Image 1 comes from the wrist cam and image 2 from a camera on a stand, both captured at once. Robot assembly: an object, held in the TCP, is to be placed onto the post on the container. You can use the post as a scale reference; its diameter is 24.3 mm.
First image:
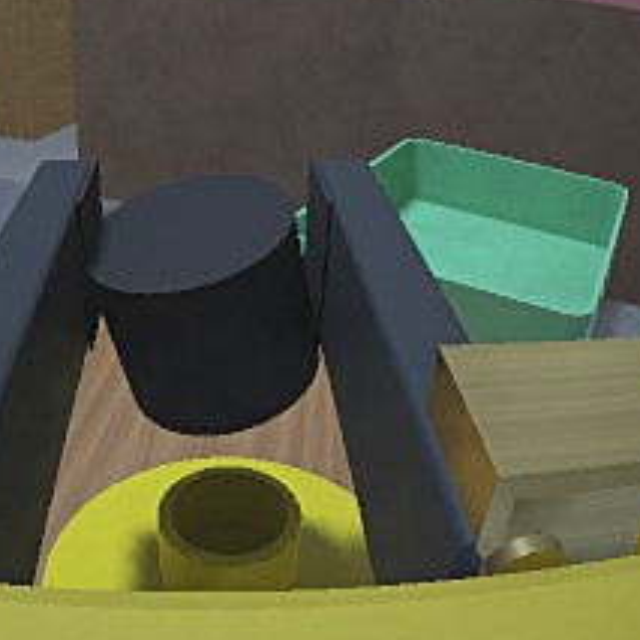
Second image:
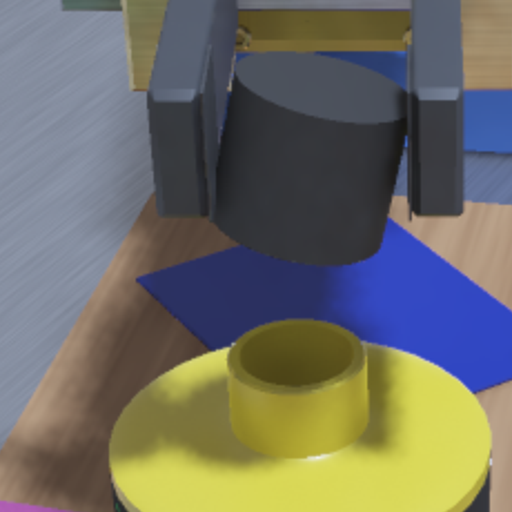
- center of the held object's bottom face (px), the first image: (225, 367)
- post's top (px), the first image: (229, 511)
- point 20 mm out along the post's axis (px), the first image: (232, 419)
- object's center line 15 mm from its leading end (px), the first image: (202, 286)
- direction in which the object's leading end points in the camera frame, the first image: [0.22, 0.83, 0.51]
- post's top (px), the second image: (296, 354)
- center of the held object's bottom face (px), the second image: (295, 226)
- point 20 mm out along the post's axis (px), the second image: (291, 253)
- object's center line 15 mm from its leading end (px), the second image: (313, 142)
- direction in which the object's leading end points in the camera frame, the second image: [-0.23, 0.85, 0.48]
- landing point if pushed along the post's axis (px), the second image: (302, 365)
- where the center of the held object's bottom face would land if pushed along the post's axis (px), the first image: (222, 496)
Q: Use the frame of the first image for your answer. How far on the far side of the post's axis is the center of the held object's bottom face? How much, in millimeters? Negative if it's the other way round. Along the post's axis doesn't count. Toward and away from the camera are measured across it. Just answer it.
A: +4
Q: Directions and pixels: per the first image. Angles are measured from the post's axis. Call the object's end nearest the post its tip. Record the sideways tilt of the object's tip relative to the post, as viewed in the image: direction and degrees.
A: Right, 13°
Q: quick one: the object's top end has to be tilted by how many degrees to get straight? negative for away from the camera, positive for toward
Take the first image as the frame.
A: -7°
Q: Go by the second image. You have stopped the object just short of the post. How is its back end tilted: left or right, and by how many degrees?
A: Right, 13°
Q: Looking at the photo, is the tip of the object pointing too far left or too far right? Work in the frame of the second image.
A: It's pointing too far left.
